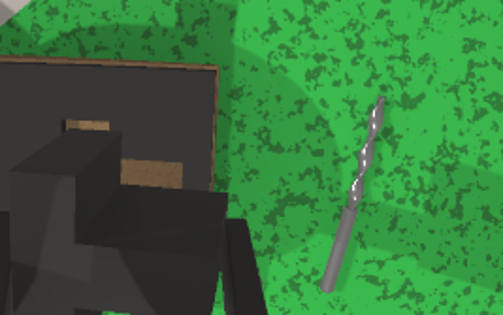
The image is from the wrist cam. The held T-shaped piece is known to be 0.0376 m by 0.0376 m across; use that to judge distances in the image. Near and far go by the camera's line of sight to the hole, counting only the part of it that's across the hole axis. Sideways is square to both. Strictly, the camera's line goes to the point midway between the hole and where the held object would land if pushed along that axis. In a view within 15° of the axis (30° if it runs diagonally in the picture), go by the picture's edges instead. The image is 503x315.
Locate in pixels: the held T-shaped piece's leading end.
[146, 212]
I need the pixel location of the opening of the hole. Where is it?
[120, 183]
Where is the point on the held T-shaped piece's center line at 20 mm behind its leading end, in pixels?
[130, 241]
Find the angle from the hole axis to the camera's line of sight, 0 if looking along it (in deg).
18.2
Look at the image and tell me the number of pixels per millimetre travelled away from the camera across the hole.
2.8
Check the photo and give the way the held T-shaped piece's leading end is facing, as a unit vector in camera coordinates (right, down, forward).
[0.19, -0.24, 0.95]
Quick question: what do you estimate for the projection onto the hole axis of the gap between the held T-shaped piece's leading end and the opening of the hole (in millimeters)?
70.6
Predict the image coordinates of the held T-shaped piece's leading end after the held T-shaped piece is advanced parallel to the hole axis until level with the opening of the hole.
[173, 146]
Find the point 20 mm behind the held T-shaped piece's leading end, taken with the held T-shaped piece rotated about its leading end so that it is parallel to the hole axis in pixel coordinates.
[134, 241]
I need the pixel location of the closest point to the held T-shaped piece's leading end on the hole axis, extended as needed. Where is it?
[73, 260]
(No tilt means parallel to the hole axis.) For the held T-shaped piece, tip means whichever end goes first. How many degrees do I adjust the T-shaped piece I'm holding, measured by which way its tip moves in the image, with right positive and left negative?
-2.2°
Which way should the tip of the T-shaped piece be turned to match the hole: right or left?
Left
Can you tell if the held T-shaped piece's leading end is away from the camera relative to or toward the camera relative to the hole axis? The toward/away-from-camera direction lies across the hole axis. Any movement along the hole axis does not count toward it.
Toward
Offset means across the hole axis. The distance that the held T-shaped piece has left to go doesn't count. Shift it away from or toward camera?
Away
